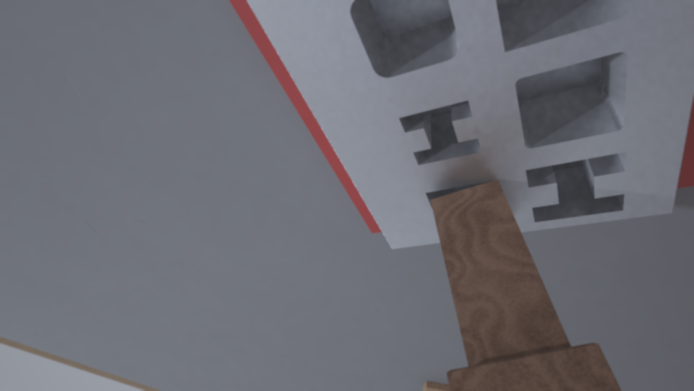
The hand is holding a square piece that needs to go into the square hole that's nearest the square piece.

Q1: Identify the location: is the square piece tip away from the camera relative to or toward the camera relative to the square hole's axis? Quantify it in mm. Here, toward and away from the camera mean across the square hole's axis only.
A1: toward, 1 mm
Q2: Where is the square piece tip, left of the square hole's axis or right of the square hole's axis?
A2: right
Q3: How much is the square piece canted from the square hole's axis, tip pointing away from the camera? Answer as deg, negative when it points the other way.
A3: +5.5
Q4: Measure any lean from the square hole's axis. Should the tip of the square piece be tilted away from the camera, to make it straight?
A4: No
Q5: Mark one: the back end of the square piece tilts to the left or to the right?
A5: right
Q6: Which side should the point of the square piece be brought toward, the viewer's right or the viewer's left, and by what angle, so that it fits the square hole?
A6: The viewer's right, 9.5°
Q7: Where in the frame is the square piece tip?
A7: [470, 212]
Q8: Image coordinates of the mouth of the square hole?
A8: [465, 208]
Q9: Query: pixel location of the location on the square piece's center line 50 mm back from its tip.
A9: [505, 317]
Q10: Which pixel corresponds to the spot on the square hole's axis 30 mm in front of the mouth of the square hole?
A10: [469, 268]
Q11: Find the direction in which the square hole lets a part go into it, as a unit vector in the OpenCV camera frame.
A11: [0.14, -0.74, 0.65]
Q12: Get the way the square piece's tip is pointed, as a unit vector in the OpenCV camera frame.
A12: [0.00, -0.66, 0.75]
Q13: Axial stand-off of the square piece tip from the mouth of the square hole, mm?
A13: 3 mm
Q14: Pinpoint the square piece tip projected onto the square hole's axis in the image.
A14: [466, 214]
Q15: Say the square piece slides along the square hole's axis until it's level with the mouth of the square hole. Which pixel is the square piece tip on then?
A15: [470, 206]
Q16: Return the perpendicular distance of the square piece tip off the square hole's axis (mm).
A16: 2 mm
